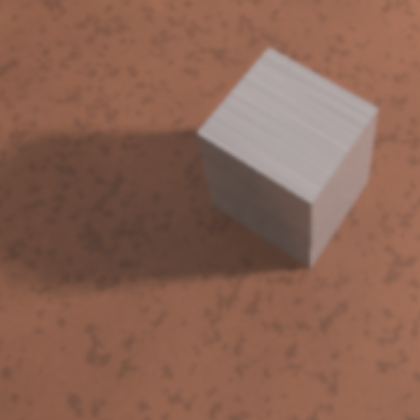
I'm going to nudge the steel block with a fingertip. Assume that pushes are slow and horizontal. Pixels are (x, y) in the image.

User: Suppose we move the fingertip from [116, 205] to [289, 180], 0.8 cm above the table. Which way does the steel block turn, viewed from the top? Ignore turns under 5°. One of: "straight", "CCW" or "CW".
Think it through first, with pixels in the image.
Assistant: In the image, it goes mostly right.
The center of mass is at [290, 160]. Projected to the push's height, it's at [290, 180].
The push's line passes through the center of mass.
Pushing right, through the center of mass, slides it with almost no turn.
Answer: straight
